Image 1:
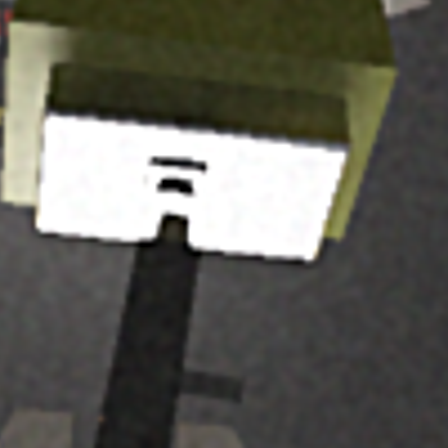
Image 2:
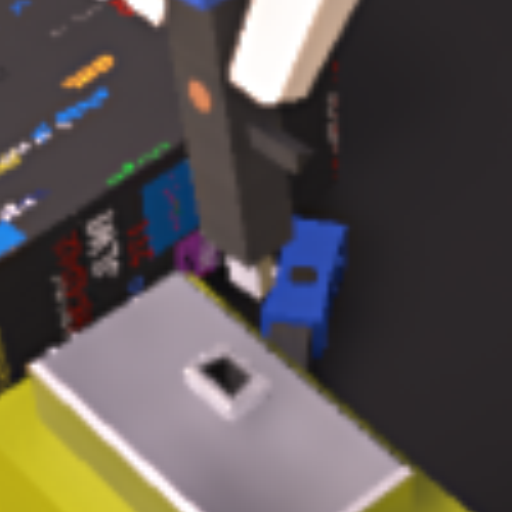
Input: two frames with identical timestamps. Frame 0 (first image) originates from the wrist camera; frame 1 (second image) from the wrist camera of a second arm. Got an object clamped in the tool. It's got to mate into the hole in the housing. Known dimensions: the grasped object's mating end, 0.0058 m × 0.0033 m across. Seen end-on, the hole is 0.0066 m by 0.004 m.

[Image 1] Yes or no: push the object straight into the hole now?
No. Swing the object's rear end 6 degrees to the right, pivoting on its tip. Move the object 6.1 mm further from the camera. Then push it straight in.
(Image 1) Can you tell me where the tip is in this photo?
(175,217)
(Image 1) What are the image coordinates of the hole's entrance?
(175,185)
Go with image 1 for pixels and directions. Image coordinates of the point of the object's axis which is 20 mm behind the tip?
(156,321)
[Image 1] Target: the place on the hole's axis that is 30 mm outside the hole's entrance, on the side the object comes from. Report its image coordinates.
(170,333)
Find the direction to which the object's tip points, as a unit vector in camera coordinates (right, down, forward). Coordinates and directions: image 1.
[0.14, -0.71, 0.69]
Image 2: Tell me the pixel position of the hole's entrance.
(227,374)
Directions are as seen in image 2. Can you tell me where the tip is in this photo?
(255,284)
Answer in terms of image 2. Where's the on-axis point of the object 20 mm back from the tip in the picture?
(238,169)
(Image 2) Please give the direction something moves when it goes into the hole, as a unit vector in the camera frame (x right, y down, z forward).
[-0.04, 0.64, 0.77]
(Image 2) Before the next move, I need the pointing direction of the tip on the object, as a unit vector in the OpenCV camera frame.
[0.03, 0.69, 0.72]
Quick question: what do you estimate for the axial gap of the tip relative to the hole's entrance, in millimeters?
13.2
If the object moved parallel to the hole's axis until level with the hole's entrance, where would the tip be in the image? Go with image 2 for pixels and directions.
(258,348)
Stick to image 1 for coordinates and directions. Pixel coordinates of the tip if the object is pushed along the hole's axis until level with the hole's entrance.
(177,157)
